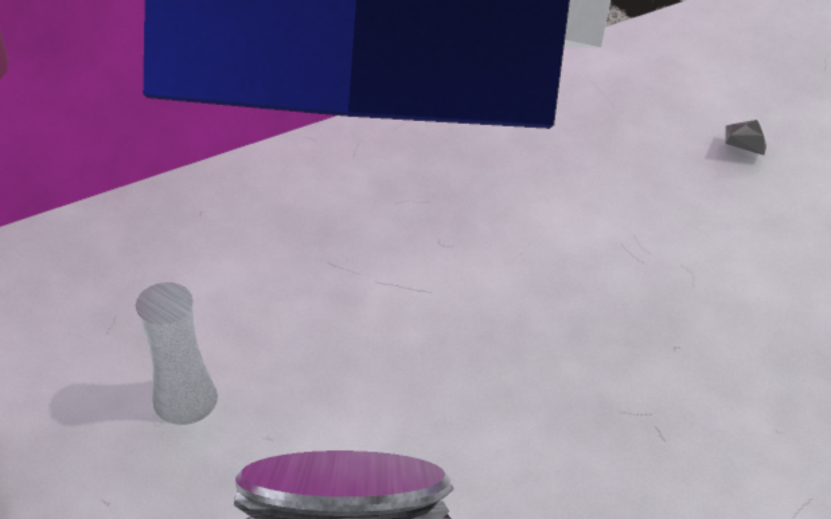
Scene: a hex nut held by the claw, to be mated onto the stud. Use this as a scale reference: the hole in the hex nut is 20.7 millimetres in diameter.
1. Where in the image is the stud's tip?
(343, 471)

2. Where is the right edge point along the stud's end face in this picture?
(444, 472)

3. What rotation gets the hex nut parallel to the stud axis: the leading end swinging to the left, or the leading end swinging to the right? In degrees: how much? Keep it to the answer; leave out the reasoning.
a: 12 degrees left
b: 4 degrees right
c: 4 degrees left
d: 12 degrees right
b

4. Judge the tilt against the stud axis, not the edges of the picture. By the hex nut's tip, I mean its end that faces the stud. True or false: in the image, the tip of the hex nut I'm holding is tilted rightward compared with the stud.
False

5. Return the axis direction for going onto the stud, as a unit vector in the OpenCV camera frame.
[-0.01, 0.99, 0.17]

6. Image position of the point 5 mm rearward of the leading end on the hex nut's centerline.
(353, 49)

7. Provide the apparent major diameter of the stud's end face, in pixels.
204

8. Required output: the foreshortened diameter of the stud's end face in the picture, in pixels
46

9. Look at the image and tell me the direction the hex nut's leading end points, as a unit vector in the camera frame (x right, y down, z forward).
[-0.07, 0.96, 0.29]

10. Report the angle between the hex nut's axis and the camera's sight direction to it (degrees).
89

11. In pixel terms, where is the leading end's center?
(349, 111)

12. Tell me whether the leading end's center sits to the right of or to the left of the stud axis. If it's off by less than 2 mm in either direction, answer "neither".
neither

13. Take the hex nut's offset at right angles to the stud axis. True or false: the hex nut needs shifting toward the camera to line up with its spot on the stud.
True

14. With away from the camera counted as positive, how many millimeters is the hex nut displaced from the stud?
2 mm

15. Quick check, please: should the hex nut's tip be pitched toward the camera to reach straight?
Yes

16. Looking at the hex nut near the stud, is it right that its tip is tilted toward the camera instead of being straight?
No

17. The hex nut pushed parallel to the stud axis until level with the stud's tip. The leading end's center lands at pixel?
(346, 466)

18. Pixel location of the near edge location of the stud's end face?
(342, 496)

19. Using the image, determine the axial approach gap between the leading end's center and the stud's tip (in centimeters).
3.1
